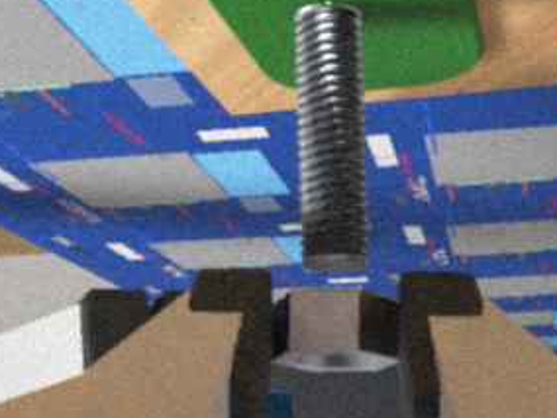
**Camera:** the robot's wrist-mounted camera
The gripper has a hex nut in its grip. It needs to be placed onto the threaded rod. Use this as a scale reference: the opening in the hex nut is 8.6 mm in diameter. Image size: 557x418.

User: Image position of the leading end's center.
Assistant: (335, 301)
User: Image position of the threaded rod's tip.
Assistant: (335, 265)
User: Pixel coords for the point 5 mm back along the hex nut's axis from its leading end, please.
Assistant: (334, 345)
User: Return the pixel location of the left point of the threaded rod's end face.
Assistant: (300, 266)
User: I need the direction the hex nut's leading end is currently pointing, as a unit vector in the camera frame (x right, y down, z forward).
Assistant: [0.02, -0.94, 0.33]
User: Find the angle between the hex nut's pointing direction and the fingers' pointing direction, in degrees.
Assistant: 54°
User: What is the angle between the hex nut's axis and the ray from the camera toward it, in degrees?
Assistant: 77°
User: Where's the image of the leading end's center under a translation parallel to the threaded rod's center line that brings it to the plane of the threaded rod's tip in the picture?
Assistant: (334, 272)
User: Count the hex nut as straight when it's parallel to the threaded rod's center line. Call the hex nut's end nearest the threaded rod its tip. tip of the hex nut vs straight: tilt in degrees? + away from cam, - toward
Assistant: +4°
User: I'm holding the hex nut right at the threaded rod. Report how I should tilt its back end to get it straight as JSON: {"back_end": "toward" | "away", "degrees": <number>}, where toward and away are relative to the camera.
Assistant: {"back_end": "away", "degrees": 4}
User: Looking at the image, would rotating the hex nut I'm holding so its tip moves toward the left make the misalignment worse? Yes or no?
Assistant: No
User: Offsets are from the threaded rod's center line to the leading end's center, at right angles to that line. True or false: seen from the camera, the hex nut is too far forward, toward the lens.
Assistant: False
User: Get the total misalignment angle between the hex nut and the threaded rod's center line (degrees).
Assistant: 4°
